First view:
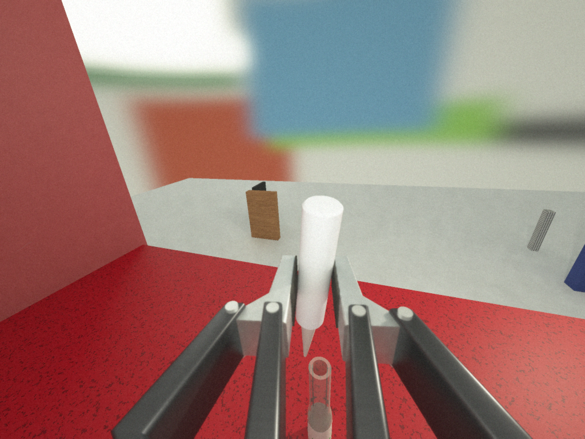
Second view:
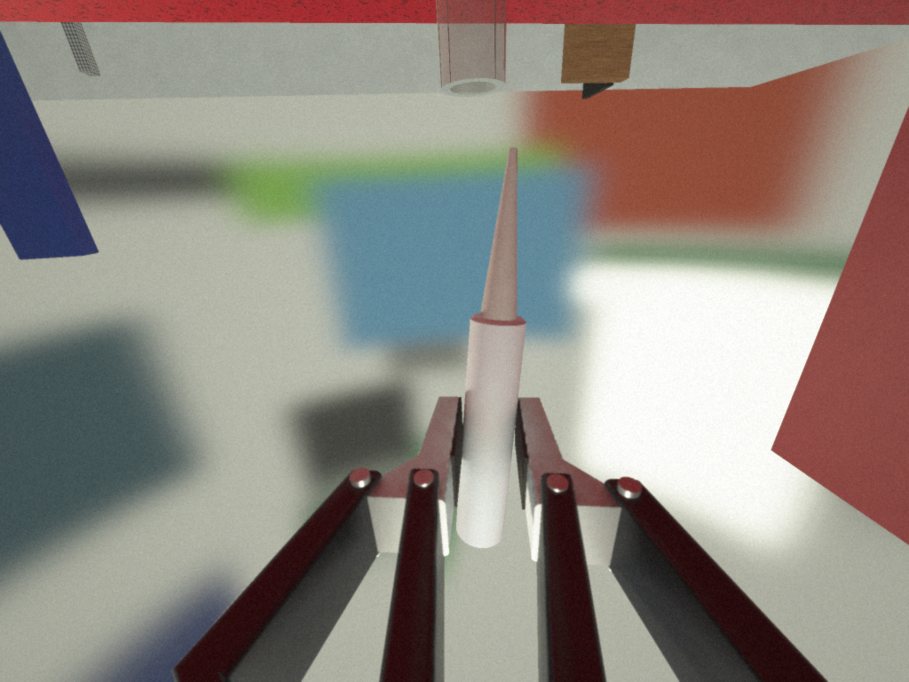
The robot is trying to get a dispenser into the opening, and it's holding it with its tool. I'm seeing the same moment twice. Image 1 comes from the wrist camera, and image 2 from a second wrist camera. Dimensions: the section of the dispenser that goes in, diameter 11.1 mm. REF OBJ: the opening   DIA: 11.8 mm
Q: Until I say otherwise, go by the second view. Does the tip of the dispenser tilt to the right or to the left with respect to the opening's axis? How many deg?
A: Right, 5°

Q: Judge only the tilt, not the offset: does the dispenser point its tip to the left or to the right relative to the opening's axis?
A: Right

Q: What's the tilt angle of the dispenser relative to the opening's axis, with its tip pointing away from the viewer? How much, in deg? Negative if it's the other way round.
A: 9
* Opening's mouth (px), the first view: x=319, y=367
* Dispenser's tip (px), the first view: x=305, y=355
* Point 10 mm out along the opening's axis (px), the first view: x=319, y=358
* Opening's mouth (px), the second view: x=472, y=88
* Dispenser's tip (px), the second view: x=513, y=148
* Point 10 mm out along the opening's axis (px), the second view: x=473, y=132
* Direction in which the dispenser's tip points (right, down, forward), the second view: [0.05, -0.97, -0.25]
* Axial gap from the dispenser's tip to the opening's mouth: 15 mm
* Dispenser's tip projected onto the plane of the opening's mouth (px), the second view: x=514, y=83
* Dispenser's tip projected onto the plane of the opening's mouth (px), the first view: x=305, y=368

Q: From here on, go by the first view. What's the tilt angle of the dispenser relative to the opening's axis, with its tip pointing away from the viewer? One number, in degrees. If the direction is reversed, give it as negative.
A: 9
